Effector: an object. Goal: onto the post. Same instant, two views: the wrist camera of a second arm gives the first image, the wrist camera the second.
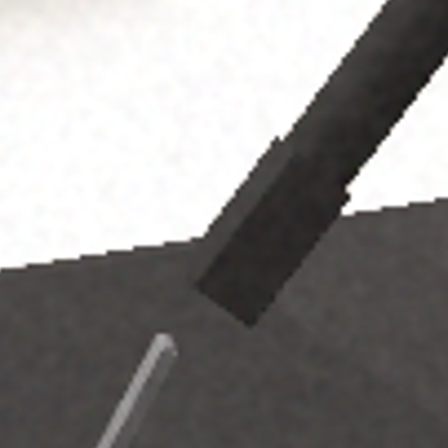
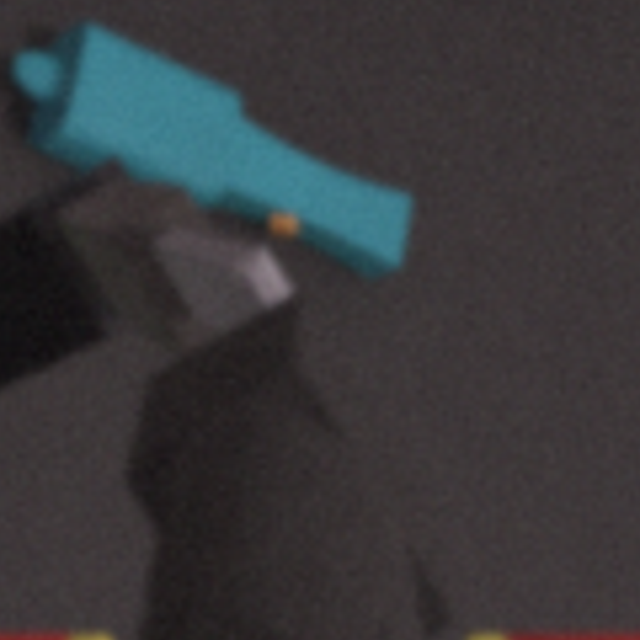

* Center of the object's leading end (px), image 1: (214, 296)
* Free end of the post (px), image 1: (169, 340)
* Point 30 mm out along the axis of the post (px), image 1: (266, 158)
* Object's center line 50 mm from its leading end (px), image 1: (423, 19)
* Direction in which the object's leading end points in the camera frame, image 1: [-0.60, 0.77, 0.19]
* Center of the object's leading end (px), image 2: (289, 448)
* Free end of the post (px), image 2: (279, 308)
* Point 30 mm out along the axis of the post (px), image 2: (343, 332)
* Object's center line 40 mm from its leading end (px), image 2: (288, 629)
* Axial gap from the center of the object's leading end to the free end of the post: 8 mm
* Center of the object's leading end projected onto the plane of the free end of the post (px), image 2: (275, 438)
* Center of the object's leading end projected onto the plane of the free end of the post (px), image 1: (190, 340)
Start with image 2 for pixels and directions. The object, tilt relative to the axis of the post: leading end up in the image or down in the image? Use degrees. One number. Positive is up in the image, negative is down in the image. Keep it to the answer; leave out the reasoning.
8
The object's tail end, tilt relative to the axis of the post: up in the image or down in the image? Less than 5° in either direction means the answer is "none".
Down
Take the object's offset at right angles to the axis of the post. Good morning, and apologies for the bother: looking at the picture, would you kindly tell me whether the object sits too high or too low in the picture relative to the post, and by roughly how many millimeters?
Too low, by 8 mm
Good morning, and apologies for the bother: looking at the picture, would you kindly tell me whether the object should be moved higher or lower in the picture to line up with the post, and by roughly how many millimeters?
Higher, by 8 mm
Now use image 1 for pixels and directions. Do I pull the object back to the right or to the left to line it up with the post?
left
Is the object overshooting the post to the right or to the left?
right
